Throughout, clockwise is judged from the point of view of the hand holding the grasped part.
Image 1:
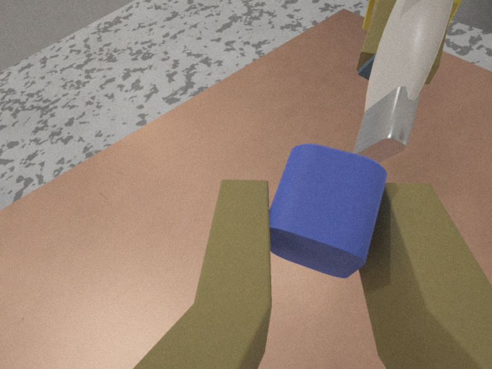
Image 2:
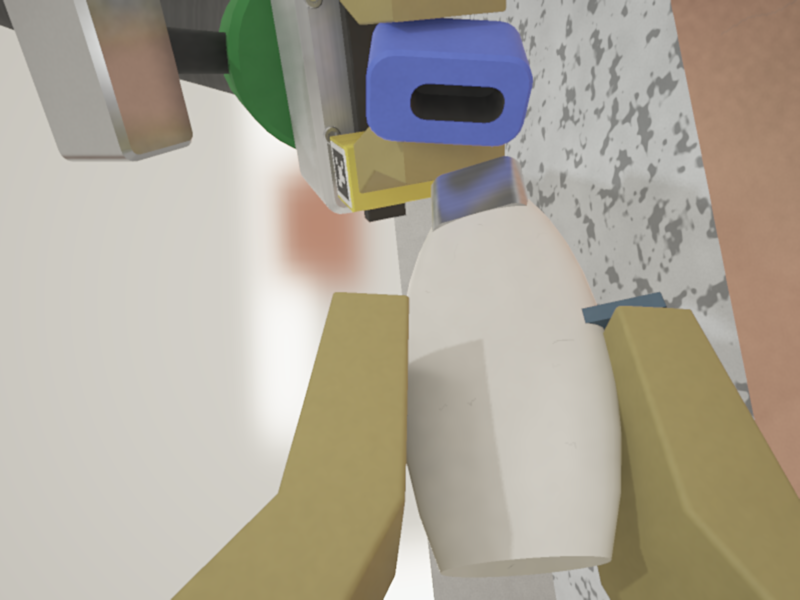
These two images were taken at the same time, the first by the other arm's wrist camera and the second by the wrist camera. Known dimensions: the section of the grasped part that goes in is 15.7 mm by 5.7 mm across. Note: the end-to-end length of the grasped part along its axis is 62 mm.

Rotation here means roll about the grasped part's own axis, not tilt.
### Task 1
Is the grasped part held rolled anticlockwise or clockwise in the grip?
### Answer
Anticlockwise
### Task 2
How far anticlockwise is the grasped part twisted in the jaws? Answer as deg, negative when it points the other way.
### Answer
23.7
